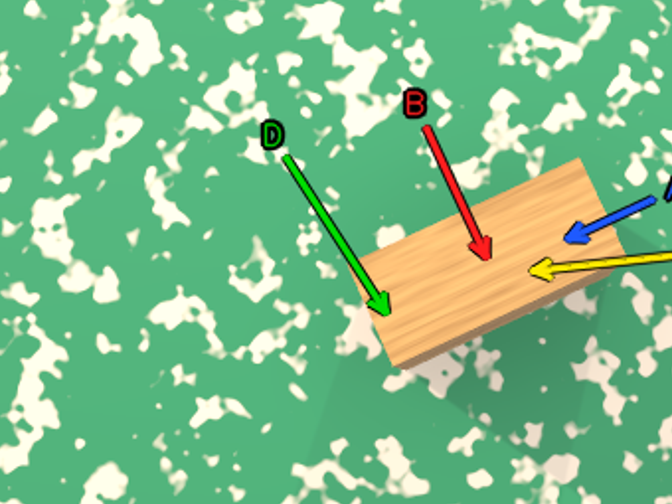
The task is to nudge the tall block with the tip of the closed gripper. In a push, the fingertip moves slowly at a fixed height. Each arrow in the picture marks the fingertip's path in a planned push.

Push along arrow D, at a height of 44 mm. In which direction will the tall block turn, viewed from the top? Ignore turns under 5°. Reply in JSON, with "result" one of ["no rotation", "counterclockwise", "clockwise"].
{"result": "counterclockwise"}
